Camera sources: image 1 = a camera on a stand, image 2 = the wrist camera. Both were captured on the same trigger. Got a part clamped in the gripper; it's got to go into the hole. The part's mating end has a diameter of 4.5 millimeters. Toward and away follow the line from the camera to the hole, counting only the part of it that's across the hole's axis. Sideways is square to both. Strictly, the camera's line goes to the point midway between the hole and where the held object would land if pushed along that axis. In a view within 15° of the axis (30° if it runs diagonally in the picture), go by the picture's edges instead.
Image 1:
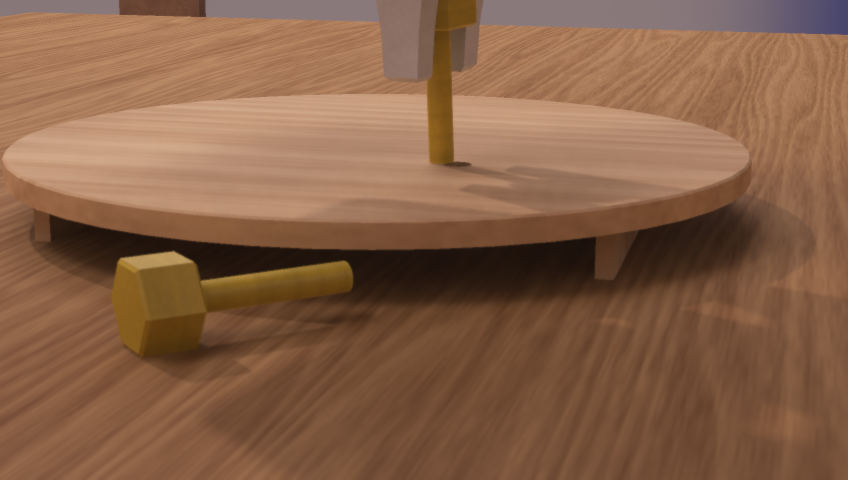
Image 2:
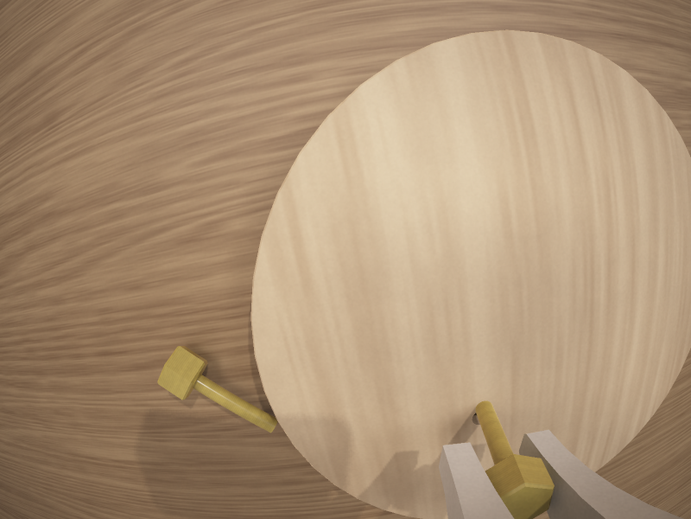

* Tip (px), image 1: [441, 160]
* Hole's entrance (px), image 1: [457, 164]
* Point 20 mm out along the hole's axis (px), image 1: [459, 49]
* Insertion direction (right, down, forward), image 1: [0.00, 0.97, 0.23]
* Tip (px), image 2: [483, 408]
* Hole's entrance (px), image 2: [481, 417]
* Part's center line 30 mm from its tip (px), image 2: [518, 497]
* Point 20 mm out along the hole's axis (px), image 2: [510, 470]
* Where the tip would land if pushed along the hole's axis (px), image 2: [483, 407]
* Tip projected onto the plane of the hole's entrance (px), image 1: [441, 162]
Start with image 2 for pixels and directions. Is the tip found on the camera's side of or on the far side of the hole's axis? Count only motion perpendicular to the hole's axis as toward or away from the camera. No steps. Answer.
Camera's side
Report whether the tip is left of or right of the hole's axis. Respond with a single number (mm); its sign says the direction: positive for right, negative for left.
1.6
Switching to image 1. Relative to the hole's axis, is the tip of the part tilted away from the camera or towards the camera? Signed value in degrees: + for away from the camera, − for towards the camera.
5
